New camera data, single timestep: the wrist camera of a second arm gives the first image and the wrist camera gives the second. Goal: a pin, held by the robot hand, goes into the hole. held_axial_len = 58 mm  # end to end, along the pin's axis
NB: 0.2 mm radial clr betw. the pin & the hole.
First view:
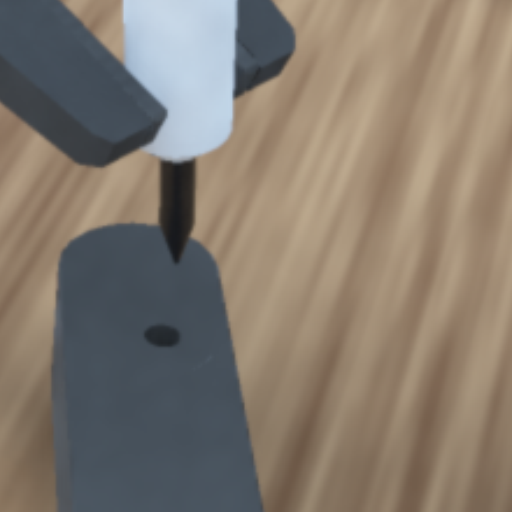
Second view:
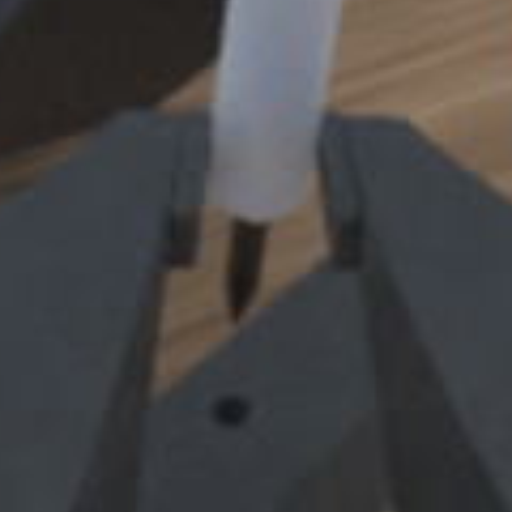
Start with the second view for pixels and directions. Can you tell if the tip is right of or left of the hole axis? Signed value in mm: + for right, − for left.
0
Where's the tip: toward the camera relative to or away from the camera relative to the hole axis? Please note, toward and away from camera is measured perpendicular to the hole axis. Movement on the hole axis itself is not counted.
Away
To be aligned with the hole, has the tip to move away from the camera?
No
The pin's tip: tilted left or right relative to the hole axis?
Left
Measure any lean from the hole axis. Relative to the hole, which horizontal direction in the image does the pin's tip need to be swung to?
Right
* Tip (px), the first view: x=176, y=262
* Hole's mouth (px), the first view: x=162, y=335
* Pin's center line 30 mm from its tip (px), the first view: x=179, y=34
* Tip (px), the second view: x=234, y=324
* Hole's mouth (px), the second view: x=232, y=411
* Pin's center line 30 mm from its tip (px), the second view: x=270, y=90
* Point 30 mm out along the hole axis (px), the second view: x=231, y=188
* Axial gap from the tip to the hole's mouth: 11 mm
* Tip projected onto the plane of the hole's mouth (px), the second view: x=235, y=403
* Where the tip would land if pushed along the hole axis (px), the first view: x=167, y=341
